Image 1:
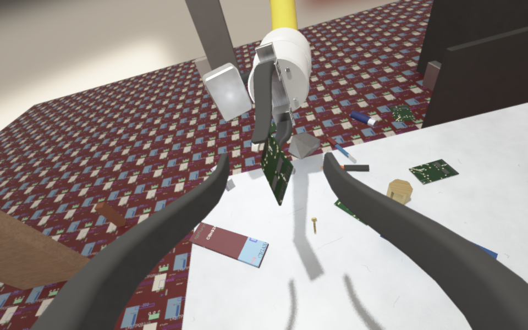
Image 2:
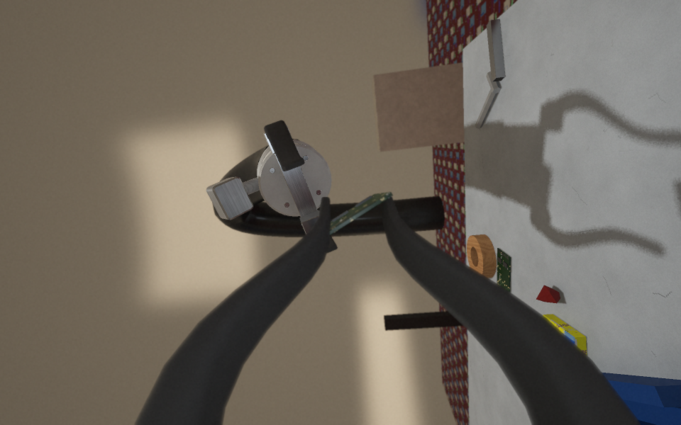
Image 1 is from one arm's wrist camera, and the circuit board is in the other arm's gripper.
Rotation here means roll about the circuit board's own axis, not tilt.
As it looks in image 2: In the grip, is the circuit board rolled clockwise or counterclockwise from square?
Counterclockwise
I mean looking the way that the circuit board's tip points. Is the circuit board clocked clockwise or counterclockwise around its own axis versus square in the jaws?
Counterclockwise
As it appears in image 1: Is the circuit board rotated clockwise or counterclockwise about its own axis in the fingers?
Clockwise
